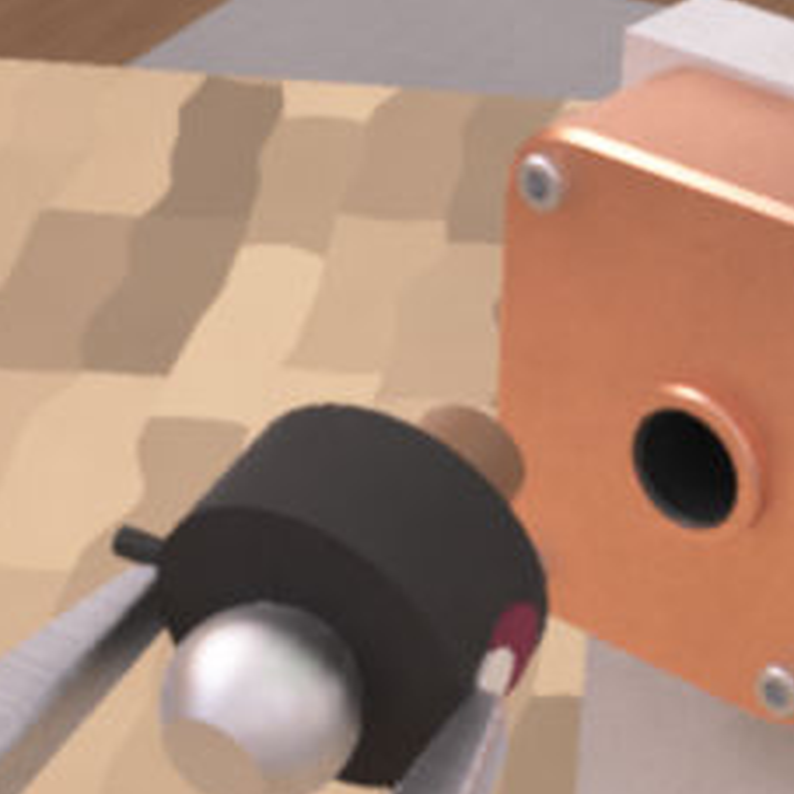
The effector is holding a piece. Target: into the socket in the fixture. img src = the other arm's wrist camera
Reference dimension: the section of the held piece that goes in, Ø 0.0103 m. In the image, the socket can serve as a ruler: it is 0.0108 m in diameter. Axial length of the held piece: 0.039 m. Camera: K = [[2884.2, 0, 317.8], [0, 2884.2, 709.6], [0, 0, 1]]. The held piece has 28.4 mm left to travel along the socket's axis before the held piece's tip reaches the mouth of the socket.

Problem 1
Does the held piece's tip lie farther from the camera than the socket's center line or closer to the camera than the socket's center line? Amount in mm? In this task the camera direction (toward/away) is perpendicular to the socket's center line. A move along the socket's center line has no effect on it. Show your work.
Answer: Tip at [473, 452], socket at [684, 469]
Gap along the axis ≈ 28.4 mm
Pushed straight in, it lands at [682, 329]
Its miss has a component of 71.2 px closer to the camera
Scale that way ≈ 8.11 px/mm
Offset = 71.2 / 8.11 = 8.8 mm
Final answer: 8.8 mm closer
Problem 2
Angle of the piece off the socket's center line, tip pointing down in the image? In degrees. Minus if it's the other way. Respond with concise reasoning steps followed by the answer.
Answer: Tip at [473, 452]
30 mm back along its center line: [279, 684]
If it were straight, that would be at [217, 603]
The difference has a component of 100.9 px down in the image
At about 13.15 px/mm, that's 100.9 / 13.15 = 7.7 mm
Its rear end leans asin(7.7 / 30) = 15° that way, so its tip points up in the image
Final answer: -15
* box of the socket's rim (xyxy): [637, 413, 733, 524]
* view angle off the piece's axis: 50°
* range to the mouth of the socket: 26.4 cm
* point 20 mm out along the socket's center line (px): [544, 558]
